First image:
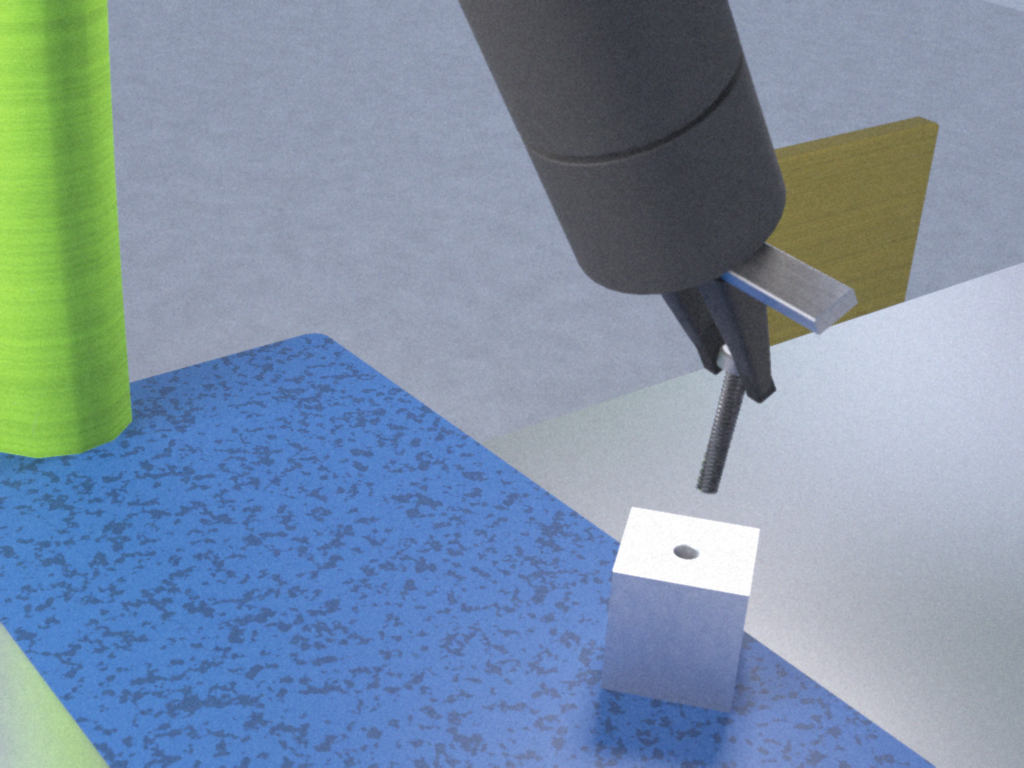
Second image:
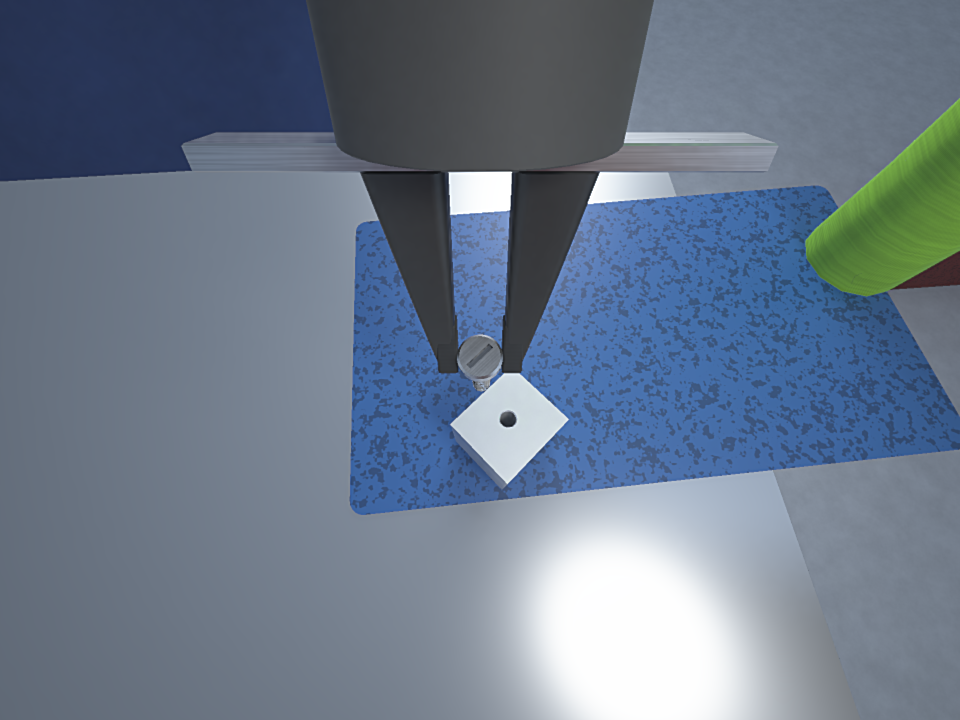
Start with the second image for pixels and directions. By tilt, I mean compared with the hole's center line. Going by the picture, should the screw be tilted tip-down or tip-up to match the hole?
tip-down

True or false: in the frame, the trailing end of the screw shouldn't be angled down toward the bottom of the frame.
True

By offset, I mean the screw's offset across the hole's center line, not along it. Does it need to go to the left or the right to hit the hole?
right

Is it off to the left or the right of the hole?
left

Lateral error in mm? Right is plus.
-15 mm

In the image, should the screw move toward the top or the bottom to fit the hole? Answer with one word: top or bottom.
bottom

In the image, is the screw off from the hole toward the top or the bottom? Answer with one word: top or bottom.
top
